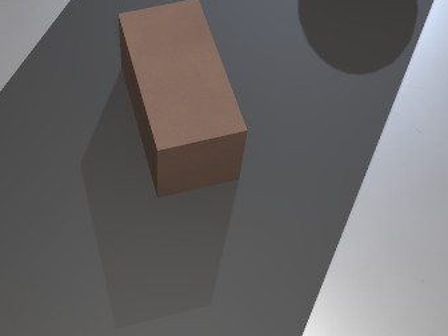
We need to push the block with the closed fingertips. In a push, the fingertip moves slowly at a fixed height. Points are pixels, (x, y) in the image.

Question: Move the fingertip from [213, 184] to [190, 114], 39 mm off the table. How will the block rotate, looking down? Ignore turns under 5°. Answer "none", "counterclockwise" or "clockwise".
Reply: none
